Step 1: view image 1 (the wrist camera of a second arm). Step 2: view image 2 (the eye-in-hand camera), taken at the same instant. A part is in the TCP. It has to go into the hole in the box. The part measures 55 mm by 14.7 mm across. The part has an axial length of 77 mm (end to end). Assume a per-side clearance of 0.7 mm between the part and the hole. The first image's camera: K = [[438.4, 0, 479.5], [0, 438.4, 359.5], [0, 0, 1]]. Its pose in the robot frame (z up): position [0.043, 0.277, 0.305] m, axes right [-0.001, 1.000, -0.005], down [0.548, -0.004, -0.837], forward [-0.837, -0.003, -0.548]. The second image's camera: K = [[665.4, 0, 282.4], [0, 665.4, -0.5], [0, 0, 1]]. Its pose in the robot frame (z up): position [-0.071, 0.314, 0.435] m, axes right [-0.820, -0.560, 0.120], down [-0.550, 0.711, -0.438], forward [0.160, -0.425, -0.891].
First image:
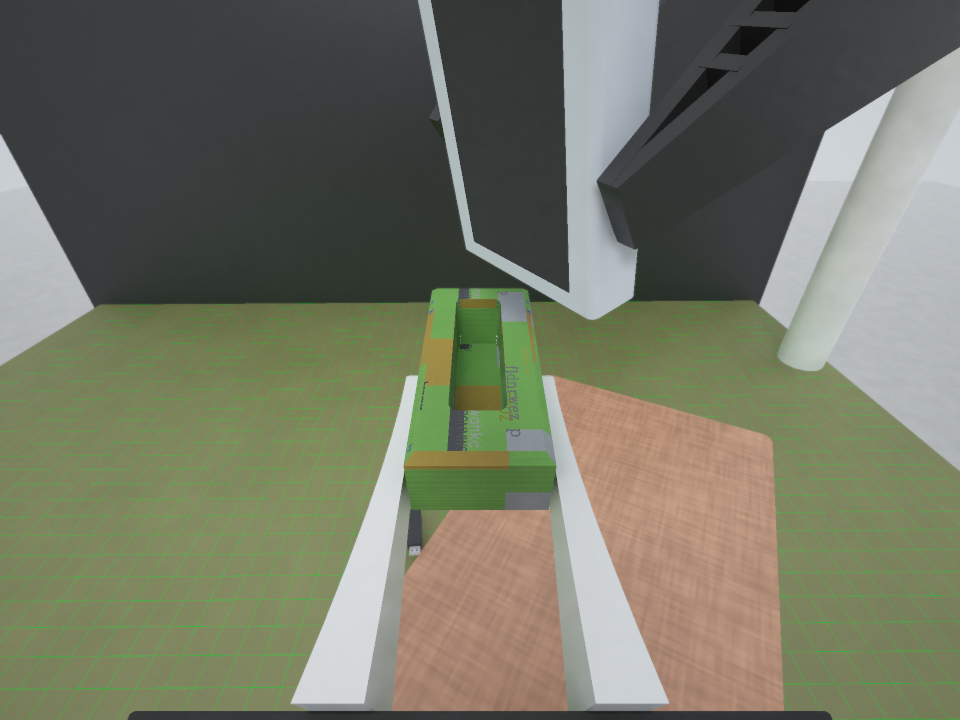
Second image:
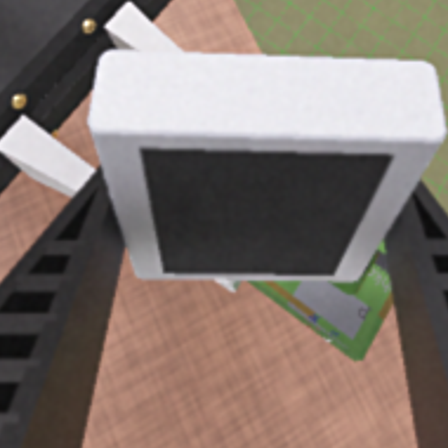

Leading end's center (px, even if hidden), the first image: x=538, y=269
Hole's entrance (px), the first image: x=478, y=345
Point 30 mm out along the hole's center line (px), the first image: x=477, y=258
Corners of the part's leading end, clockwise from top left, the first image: x=466, y=249, x=500, y=232, x=633, y=296, x=592, y=321
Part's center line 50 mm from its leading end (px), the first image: x=522, y=52
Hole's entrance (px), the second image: x=285, y=216
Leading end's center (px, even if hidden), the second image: x=249, y=249
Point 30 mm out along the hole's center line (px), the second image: x=289, y=191
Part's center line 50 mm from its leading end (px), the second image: x=261, y=165
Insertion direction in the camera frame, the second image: [-0.03, 0.49, 0.87]
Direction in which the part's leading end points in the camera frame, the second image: [-0.08, 0.61, 0.78]
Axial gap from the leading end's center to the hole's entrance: 27.0 mm
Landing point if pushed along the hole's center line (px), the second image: x=250, y=265
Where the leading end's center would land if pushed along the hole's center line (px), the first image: x=531, y=347
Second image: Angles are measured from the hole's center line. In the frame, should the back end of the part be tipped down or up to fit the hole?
down
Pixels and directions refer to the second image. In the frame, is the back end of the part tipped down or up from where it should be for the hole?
up
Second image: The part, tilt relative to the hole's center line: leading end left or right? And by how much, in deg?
Left, 3.4°
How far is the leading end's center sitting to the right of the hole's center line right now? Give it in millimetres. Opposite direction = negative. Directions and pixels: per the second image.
-9.9
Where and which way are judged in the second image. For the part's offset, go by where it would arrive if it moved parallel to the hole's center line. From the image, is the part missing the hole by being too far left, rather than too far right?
Yes
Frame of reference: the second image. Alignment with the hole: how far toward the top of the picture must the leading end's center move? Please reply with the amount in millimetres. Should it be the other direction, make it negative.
13.6
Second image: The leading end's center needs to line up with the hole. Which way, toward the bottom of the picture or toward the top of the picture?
Up
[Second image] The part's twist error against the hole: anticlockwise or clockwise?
The twist error is anticlockwise.
